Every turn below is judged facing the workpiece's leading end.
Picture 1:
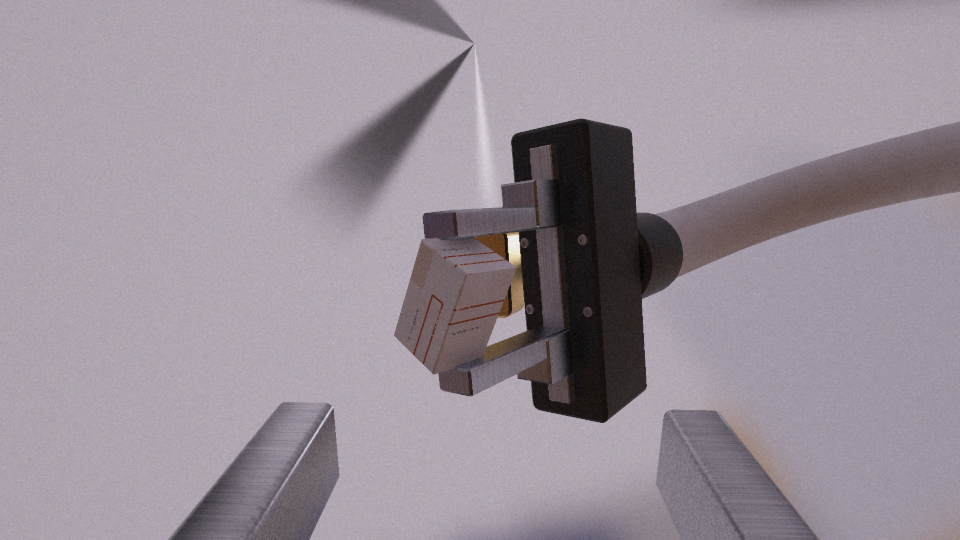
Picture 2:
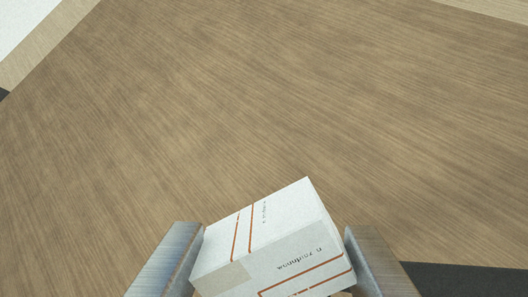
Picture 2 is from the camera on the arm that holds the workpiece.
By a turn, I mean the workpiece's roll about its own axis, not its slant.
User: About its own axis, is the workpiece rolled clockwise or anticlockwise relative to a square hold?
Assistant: Clockwise

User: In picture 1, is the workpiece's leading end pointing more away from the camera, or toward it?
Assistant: Toward

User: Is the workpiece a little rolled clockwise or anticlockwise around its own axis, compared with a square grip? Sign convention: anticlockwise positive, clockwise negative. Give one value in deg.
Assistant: -30
